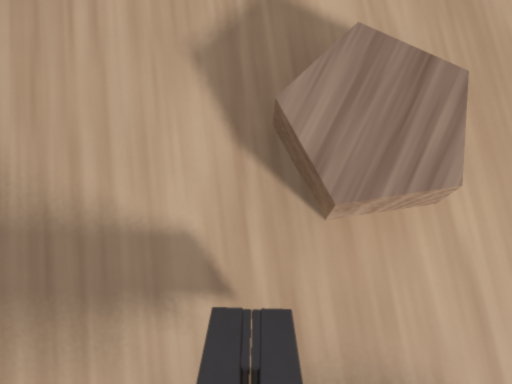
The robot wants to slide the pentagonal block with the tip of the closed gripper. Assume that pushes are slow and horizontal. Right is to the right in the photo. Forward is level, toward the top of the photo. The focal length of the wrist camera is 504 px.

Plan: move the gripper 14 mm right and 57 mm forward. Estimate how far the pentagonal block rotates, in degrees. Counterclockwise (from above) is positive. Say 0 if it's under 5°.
-21

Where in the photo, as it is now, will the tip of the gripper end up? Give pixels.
(299, 125)

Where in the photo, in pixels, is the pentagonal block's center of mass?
(371, 127)

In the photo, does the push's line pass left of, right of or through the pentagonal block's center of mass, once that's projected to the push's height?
Left of it

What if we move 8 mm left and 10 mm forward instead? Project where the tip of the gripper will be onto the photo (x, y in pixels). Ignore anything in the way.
(220, 287)

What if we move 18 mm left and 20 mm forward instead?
(187, 249)
